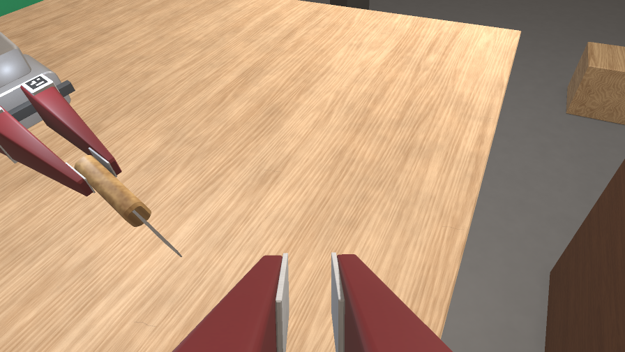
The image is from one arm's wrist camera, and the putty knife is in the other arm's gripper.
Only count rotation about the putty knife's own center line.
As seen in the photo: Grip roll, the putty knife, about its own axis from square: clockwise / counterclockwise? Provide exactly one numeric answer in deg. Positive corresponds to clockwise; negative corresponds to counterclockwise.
-10.4
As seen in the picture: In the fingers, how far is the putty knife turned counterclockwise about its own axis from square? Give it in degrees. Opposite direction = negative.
+10.4
